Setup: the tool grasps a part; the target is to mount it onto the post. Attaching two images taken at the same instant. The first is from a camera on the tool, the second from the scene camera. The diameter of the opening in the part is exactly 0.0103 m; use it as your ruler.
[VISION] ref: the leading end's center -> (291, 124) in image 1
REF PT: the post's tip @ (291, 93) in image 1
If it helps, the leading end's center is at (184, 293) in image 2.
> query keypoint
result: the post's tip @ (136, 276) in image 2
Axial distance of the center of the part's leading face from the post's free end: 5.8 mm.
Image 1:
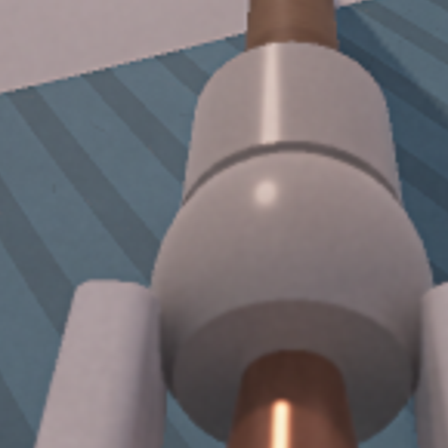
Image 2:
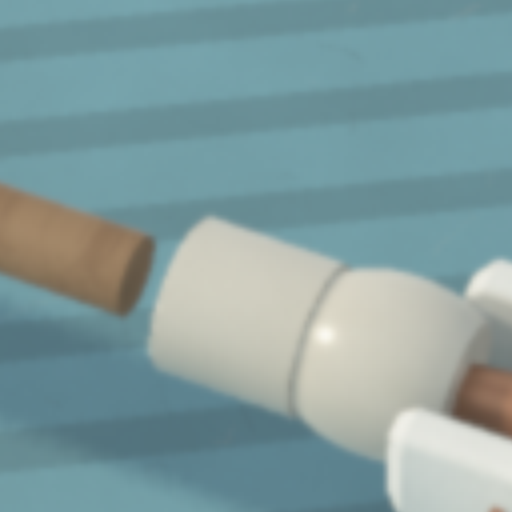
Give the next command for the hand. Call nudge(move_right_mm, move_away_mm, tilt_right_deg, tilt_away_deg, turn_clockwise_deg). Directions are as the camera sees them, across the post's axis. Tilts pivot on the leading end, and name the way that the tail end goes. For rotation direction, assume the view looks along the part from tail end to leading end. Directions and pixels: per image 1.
nudge(0.0, 0.0, 0, 0, 0)
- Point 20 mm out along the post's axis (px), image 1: (291, 216)
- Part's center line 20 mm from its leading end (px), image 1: (292, 261)
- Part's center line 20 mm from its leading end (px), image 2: (351, 352)
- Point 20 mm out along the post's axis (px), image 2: (302, 334)
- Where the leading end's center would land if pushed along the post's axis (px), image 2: (136, 276)
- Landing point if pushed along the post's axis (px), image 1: (291, 93)

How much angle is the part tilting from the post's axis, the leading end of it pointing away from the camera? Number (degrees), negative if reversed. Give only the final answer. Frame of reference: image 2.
0.0
